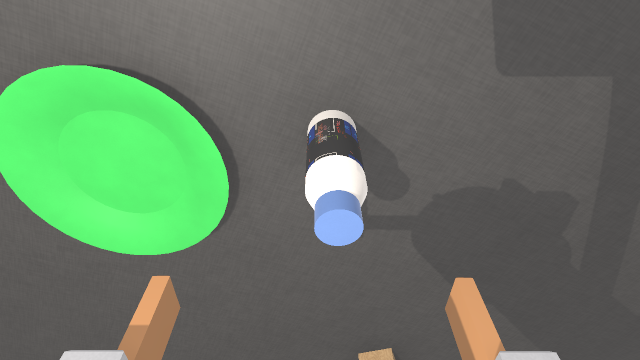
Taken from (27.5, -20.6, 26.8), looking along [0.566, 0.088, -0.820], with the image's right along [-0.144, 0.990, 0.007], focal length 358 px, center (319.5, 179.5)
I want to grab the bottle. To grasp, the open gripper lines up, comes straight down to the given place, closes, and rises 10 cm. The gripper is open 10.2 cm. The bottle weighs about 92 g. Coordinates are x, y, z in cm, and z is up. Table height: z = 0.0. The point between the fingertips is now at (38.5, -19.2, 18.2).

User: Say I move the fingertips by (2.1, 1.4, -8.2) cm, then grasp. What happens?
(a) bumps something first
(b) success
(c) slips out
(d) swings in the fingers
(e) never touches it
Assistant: b
